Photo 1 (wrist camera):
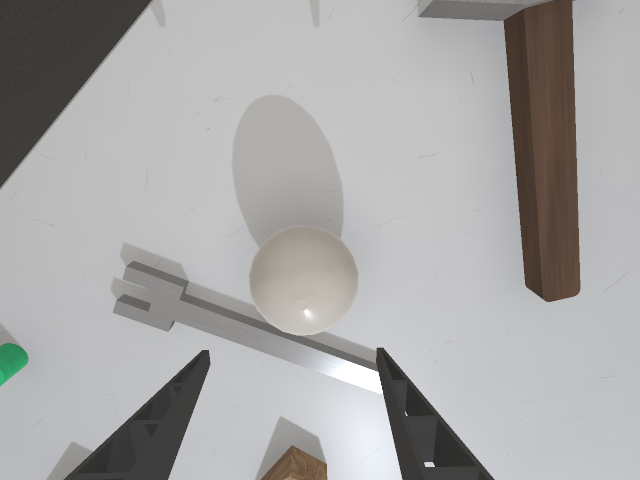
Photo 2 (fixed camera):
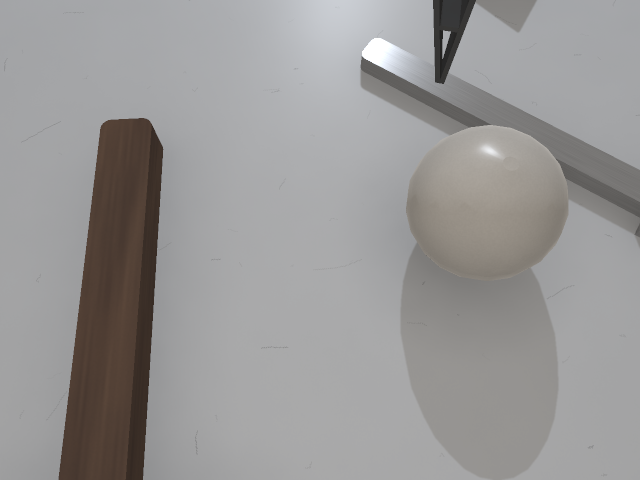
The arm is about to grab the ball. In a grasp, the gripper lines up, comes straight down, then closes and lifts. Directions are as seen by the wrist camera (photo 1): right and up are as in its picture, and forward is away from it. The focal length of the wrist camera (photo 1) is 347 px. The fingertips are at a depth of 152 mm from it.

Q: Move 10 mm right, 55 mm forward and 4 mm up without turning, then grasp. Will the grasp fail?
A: Yes
